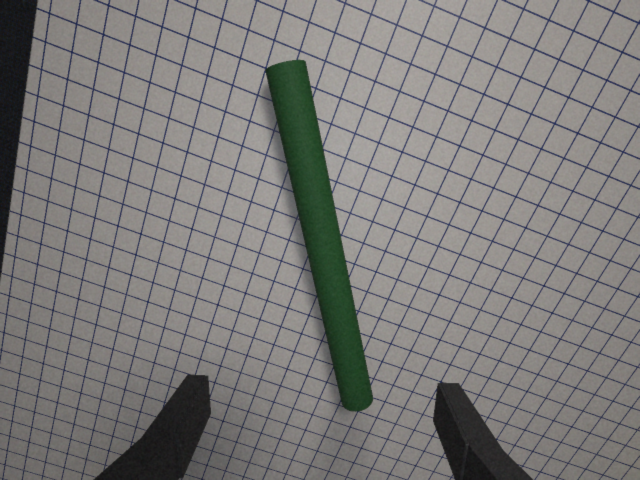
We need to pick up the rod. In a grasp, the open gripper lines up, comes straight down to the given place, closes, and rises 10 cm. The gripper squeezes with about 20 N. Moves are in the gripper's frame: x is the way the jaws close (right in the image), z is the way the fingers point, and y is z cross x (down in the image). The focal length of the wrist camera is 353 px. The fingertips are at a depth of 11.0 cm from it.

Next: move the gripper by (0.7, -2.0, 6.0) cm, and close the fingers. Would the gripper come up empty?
Yes

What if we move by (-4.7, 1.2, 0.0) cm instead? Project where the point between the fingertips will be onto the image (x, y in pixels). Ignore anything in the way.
(176, 425)

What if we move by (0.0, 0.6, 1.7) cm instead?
(322, 380)

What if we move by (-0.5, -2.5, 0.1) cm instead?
(308, 325)

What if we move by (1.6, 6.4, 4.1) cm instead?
(355, 453)

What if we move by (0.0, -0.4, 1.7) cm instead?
(322, 355)
